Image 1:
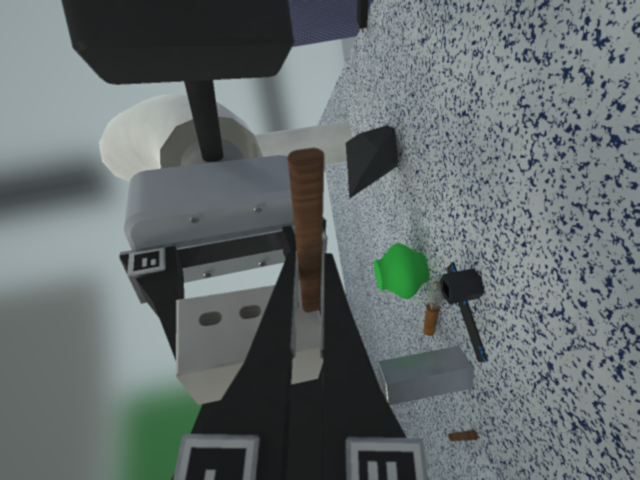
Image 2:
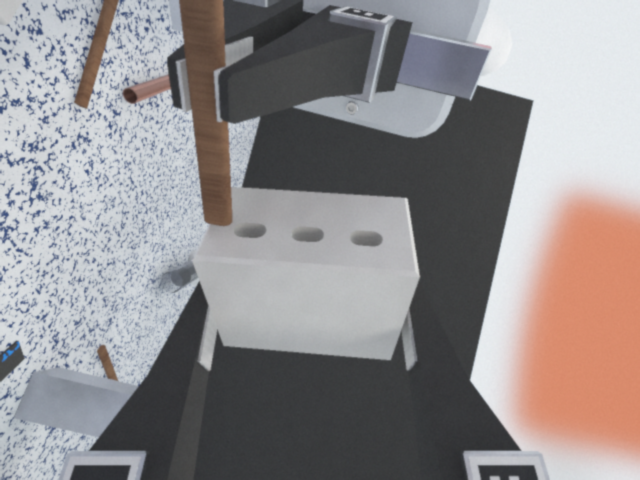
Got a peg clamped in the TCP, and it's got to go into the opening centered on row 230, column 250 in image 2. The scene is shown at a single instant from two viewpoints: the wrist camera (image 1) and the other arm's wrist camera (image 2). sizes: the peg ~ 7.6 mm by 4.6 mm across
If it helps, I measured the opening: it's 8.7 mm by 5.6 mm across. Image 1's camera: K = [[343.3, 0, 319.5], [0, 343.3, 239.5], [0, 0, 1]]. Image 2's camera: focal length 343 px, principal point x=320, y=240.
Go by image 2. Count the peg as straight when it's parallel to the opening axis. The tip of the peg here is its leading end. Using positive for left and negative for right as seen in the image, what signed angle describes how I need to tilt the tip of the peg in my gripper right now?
-7°
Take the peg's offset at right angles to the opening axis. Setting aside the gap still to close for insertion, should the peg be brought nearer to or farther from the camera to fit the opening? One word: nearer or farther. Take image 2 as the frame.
nearer
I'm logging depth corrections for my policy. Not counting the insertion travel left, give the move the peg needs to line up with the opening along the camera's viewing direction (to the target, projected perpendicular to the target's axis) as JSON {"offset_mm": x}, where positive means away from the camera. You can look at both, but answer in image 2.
{"offset_mm": -5.8}
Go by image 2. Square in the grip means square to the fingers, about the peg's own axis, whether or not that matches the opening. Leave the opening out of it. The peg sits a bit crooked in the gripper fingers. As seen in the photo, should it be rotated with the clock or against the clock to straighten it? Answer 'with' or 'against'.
with
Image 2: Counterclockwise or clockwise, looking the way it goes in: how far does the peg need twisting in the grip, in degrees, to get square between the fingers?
clockwise, 12 degrees
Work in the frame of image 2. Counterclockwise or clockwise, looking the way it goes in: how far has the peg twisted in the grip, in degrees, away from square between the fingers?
counterclockwise, 12 degrees
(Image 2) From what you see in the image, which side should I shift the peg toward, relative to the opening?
The right
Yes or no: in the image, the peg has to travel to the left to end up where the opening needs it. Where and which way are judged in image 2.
No
